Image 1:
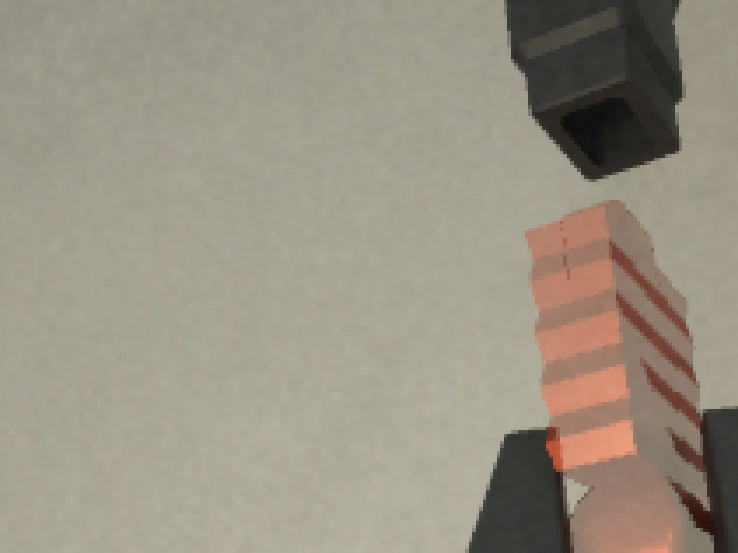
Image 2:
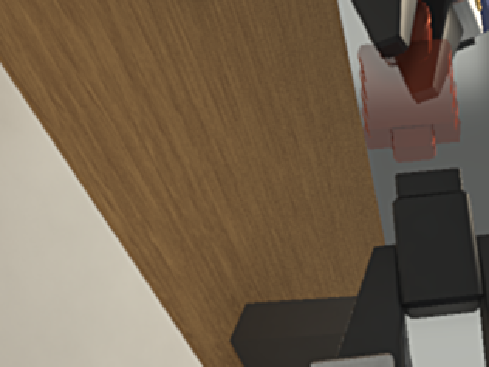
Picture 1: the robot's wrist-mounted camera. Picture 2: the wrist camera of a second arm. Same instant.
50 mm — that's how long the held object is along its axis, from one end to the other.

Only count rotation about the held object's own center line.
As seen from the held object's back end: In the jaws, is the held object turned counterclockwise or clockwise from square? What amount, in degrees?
22 deg counterclockwise
